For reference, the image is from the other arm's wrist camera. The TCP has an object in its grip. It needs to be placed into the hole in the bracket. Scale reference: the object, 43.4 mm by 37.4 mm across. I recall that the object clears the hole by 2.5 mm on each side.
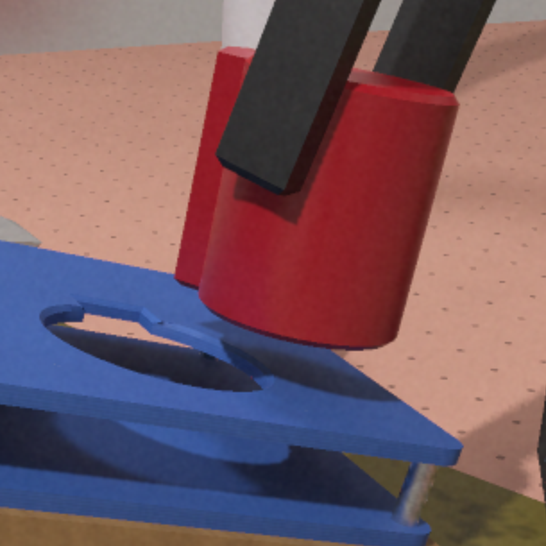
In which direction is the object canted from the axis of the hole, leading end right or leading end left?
Right

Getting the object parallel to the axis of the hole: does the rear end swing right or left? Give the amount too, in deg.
Right, 5°

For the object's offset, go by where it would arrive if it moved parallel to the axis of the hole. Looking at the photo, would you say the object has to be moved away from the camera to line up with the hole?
No

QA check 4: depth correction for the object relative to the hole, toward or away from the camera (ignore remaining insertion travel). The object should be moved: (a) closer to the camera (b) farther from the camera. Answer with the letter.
a

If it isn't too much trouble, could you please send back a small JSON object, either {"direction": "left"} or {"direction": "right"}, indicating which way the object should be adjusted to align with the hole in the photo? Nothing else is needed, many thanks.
{"direction": "left"}

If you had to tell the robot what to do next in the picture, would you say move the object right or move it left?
I'd say move it left.

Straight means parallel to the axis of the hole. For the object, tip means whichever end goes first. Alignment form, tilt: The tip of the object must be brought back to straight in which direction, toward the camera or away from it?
The tip must be brought back 2° toward the camera.

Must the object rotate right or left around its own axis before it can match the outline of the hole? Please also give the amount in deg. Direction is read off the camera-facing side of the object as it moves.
Left, 34°

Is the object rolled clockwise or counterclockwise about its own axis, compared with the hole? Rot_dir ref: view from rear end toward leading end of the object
Counterclockwise
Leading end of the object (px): (296, 319)
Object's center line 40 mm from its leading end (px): (348, 95)
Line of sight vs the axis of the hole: 77°
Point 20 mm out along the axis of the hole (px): (188, 238)
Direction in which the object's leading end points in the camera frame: [-0.18, 0.89, 0.42]
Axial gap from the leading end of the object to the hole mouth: 10.1 mm
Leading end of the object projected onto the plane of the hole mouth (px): (279, 370)
